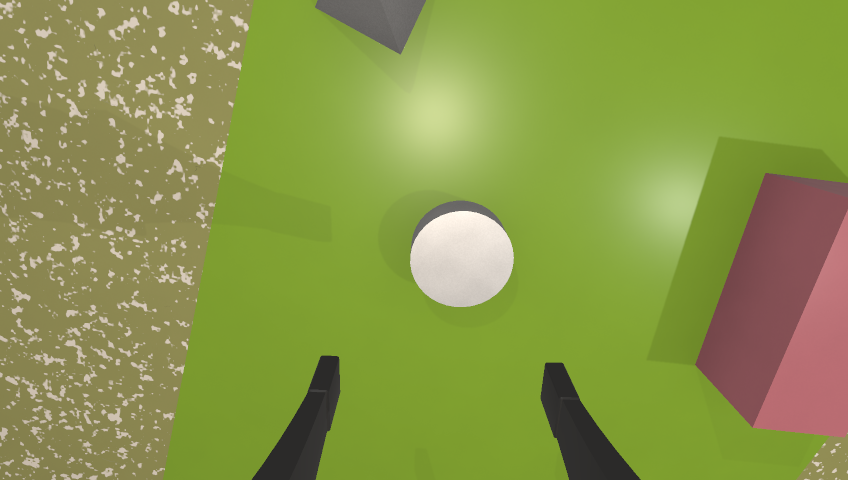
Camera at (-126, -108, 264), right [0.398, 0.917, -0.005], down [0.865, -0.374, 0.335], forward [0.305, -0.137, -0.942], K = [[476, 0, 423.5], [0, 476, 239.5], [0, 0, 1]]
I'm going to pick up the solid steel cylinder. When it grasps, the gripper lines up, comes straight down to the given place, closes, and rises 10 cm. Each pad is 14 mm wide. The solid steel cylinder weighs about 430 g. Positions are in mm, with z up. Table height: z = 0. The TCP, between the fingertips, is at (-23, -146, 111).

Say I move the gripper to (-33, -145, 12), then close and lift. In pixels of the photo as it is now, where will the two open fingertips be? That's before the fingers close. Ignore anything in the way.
(363, 255) and (499, 259)

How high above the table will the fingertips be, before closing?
12 mm

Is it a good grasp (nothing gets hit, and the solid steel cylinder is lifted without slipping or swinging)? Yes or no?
No

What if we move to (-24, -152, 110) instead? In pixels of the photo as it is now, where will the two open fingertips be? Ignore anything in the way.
(325, 375) and (526, 381)
